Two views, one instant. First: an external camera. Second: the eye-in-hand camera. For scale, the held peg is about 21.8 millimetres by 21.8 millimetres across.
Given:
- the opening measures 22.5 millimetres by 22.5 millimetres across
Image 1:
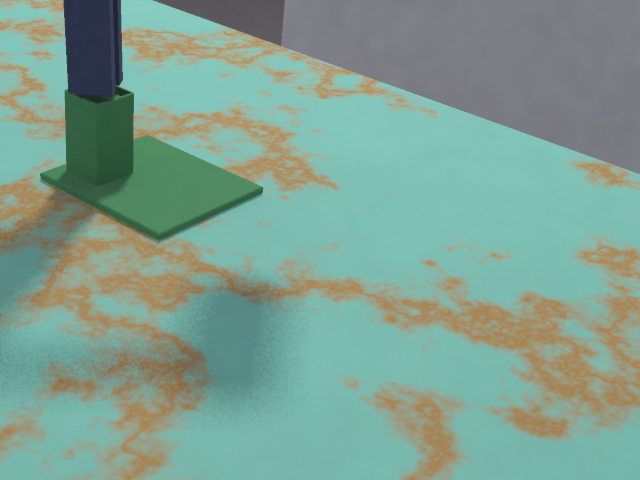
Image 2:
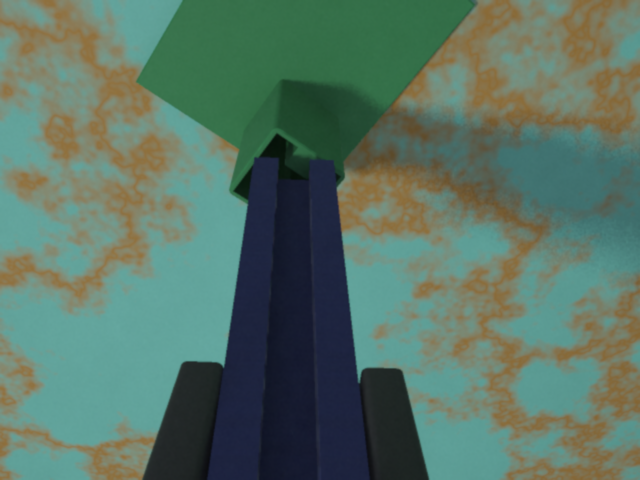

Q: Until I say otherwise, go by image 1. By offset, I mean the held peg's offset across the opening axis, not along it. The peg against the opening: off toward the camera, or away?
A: toward the camera
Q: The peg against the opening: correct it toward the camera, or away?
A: away
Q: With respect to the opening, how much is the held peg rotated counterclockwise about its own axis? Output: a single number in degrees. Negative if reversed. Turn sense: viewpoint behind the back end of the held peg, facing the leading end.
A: 34
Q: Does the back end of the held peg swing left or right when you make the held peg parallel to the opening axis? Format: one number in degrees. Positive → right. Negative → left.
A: 2
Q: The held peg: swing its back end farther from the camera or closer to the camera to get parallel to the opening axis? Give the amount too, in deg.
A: farther, 1°
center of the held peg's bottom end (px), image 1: (96, 87)
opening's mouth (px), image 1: (99, 91)
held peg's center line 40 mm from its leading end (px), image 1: (93, 9)
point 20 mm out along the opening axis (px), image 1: (99, 53)
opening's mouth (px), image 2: (286, 183)
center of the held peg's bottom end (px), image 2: (293, 191)
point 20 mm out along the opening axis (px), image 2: (284, 219)
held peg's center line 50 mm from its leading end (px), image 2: (291, 306)
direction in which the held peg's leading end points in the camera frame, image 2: [-0.02, -0.56, 0.82]
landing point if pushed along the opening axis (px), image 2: (293, 187)
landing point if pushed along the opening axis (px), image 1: (96, 92)
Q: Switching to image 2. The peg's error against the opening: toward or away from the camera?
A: Away
